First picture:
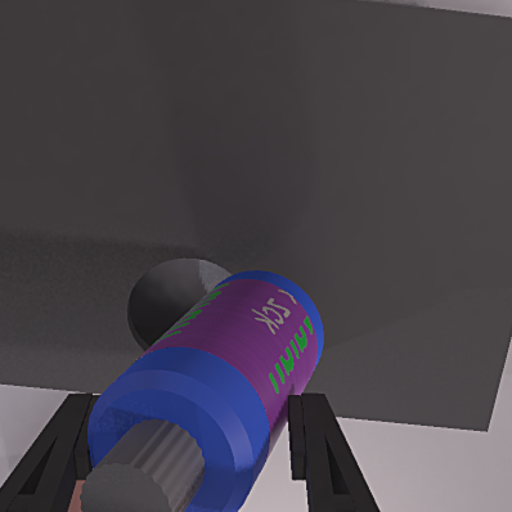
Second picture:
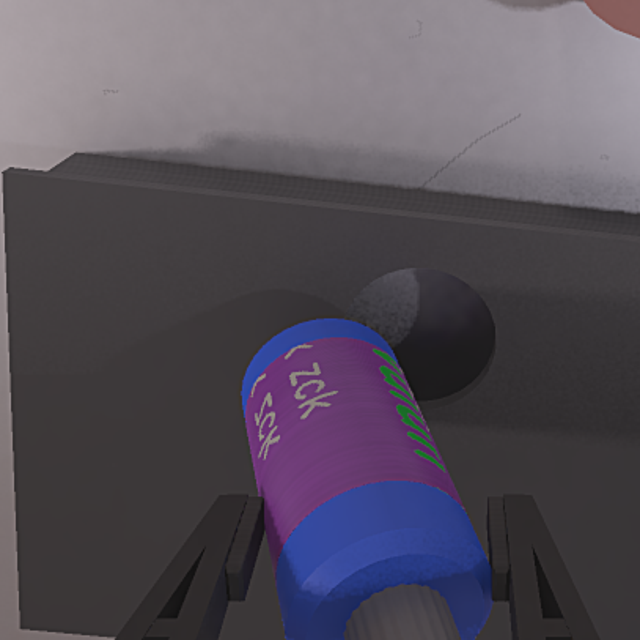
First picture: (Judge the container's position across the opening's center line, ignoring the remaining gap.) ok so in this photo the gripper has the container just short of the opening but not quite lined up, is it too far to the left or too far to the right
too far to the right
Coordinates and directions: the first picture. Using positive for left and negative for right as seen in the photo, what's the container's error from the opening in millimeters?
-15.5 mm
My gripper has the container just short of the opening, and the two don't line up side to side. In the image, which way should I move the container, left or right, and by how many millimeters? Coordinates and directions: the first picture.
Left, 15.5 mm
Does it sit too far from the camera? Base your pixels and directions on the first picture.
No.
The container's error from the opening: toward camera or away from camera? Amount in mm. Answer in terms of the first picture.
Toward camera, 3.6 mm.
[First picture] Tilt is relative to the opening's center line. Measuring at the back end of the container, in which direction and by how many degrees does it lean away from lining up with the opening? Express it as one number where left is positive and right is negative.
+17°
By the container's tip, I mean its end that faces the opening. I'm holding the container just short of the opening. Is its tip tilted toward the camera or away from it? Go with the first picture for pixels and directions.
Away from the camera.
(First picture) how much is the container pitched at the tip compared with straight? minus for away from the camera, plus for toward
-6°
